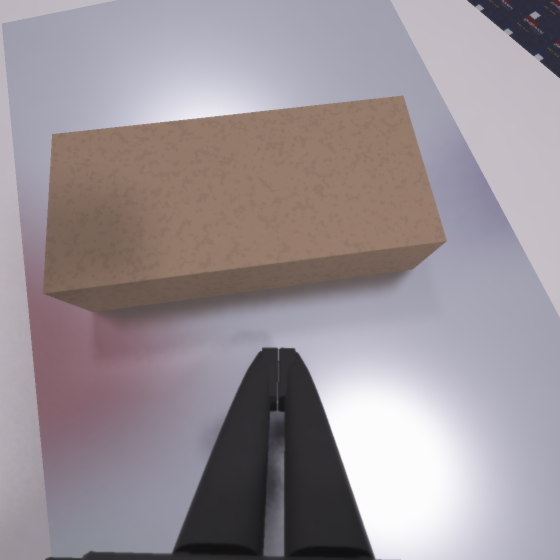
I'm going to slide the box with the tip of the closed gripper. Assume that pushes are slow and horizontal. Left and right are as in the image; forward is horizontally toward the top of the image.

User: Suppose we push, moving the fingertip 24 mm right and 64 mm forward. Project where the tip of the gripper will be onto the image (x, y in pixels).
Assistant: (328, 219)

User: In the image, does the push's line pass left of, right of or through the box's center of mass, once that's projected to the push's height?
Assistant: Right of it

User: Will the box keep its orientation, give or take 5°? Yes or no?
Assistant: No
